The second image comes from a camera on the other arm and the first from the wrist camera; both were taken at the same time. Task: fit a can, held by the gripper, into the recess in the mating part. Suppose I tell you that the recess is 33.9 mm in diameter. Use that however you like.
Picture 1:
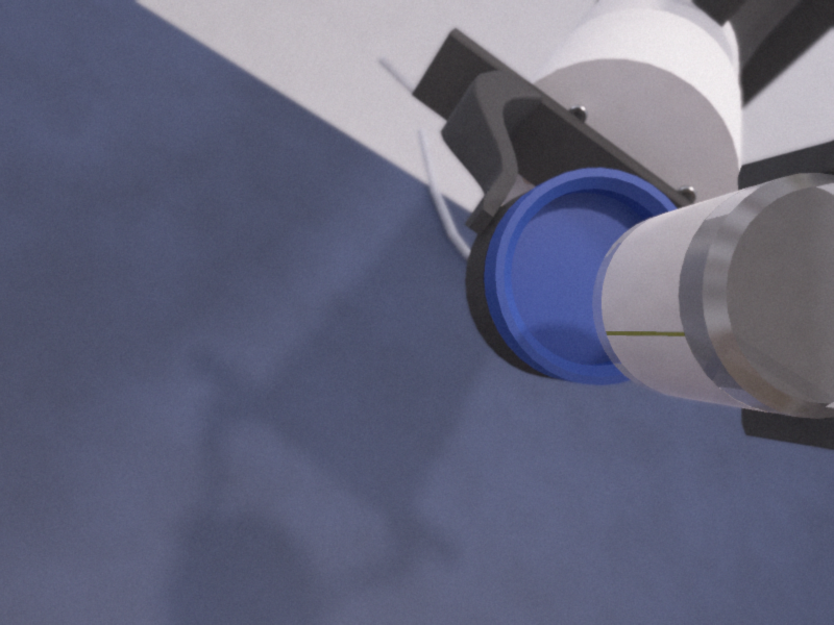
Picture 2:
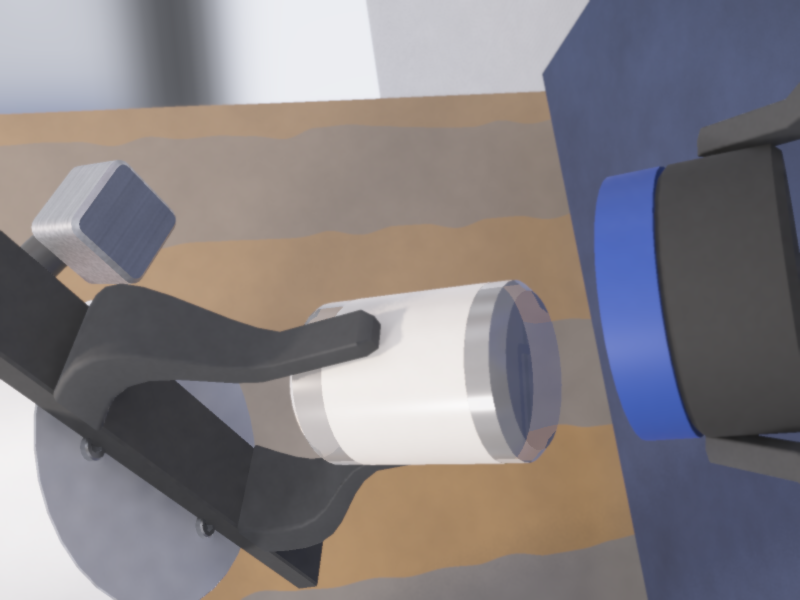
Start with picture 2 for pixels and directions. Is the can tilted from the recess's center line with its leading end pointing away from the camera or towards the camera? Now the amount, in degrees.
towards, 1°
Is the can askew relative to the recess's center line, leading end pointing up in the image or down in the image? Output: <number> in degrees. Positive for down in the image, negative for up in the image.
2
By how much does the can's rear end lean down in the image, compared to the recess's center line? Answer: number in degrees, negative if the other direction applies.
-2
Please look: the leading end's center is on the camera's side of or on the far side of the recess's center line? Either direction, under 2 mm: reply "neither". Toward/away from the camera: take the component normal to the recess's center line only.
neither
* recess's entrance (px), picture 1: (600, 276)
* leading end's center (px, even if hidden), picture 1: (673, 304)
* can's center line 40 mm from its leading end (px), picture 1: (823, 294)
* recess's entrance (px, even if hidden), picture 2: (631, 307)
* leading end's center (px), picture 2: (536, 369)
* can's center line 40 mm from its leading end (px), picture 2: (335, 383)
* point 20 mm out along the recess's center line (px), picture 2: (511, 322)
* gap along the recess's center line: 17.1 mm
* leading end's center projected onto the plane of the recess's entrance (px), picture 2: (640, 358)
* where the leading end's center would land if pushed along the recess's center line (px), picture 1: (629, 307)
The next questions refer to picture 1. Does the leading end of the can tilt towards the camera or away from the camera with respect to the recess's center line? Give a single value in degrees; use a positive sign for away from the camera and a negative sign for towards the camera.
2
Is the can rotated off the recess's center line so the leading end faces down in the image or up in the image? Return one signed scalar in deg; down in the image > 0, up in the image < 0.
0
